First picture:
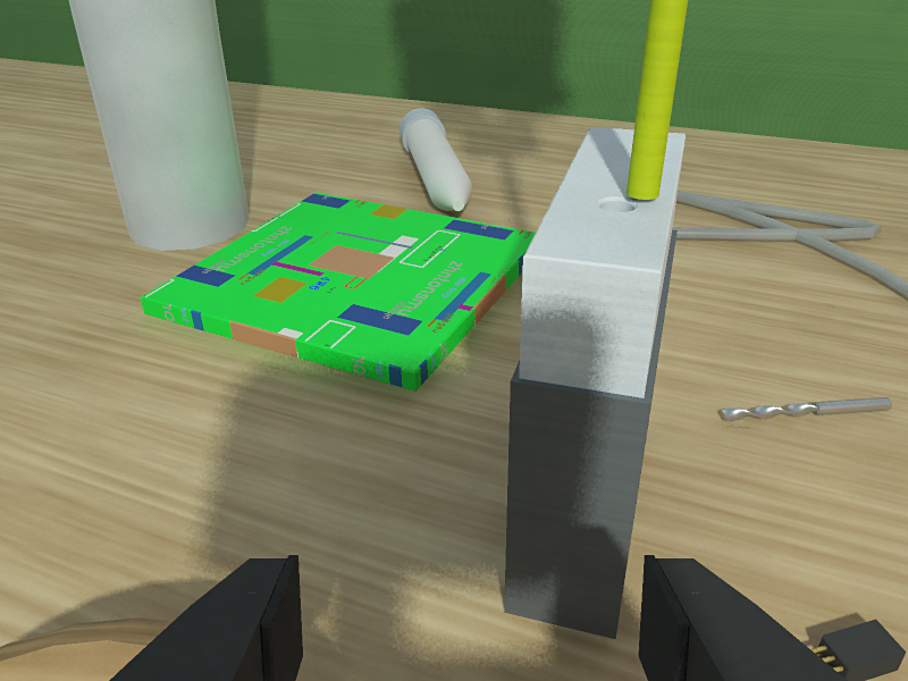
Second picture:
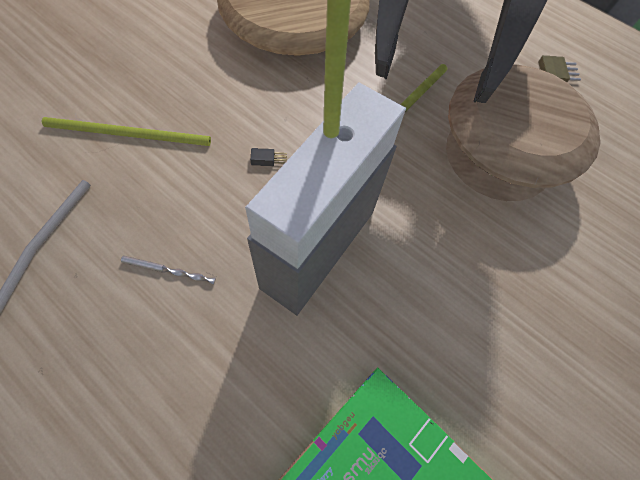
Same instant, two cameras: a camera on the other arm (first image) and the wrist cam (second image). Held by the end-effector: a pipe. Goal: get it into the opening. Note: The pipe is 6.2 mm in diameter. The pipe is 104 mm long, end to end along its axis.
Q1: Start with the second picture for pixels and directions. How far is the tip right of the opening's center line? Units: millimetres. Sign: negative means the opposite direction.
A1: -5.3
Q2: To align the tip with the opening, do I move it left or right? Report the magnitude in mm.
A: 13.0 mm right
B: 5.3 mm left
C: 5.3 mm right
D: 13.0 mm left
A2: C
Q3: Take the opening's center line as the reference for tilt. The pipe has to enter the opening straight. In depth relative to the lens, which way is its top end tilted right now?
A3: Toward the lens
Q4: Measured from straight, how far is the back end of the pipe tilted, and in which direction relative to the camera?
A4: 2.5°, toward the camera
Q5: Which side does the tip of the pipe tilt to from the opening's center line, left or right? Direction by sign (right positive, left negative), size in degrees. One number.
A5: 2.2
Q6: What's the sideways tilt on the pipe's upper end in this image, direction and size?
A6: Left, 2.2°
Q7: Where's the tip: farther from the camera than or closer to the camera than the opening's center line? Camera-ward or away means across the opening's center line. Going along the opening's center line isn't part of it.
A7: Closer
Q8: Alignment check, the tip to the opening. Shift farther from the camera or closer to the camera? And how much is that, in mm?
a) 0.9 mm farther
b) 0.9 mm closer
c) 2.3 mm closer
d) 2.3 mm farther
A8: a
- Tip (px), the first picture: [642, 194]
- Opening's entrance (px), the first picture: [617, 204]
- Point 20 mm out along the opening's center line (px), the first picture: [628, 98]
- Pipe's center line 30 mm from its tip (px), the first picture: [665, 27]
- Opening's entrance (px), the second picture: [344, 133]
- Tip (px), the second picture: [331, 131]
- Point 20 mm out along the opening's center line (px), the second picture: [351, 96]
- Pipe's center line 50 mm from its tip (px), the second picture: [337, 18]
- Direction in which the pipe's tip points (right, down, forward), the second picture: [-0.01, 0.40, 0.92]
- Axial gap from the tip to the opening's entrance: 1.2 mm
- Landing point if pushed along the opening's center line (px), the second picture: [330, 133]
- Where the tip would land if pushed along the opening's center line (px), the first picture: [641, 200]
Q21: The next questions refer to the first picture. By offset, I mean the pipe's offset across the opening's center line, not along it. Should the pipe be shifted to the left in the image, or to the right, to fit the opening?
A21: It should be shifted to the left.
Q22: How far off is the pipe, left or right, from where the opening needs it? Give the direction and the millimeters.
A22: 4.5 mm right
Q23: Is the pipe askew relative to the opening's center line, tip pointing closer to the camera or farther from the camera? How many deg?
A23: Closer, 3.1°
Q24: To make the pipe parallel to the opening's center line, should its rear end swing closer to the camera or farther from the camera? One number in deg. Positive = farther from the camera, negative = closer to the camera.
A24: -3.1
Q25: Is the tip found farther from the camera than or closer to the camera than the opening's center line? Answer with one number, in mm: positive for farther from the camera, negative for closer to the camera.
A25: 2.9
